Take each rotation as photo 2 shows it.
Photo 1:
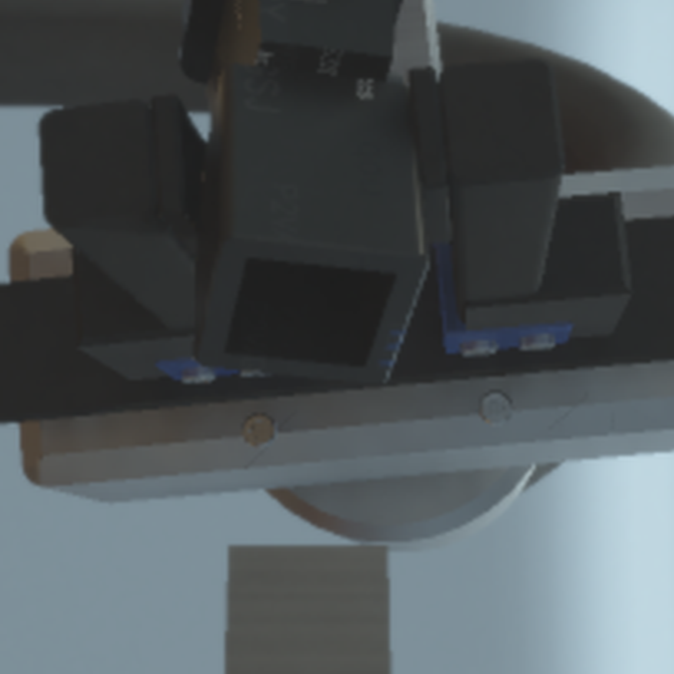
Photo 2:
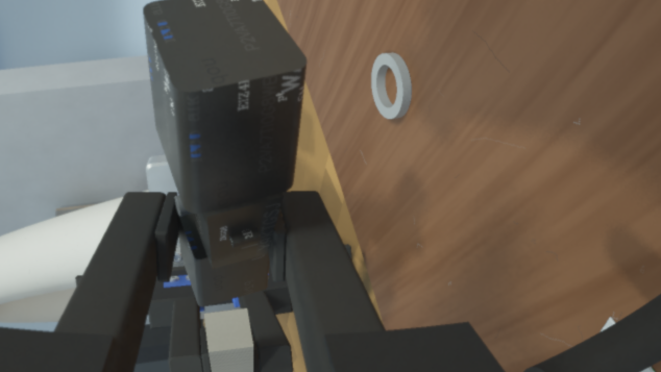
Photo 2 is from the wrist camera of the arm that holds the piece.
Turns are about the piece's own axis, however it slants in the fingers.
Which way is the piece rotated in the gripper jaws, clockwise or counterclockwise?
Counterclockwise
